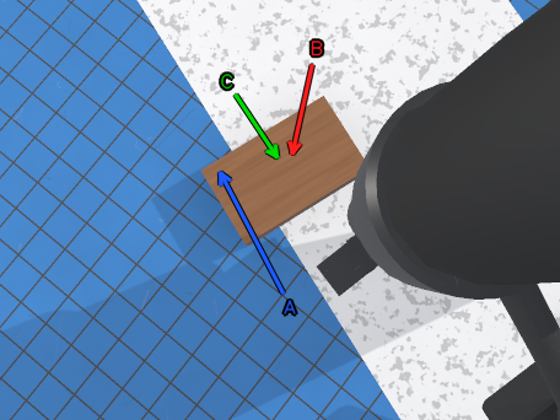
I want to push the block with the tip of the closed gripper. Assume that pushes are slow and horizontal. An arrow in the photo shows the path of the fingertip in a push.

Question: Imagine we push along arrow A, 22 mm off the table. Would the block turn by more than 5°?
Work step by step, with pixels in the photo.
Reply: The push goes from (282, 292) to (220, 173).
In the photo, it goes mostly up.
The center of mass is at (285, 171).
The push's line passes left of the center of mass.
Pushing up, left of the center of mass, turns it clockwise.
Answer: Yes.
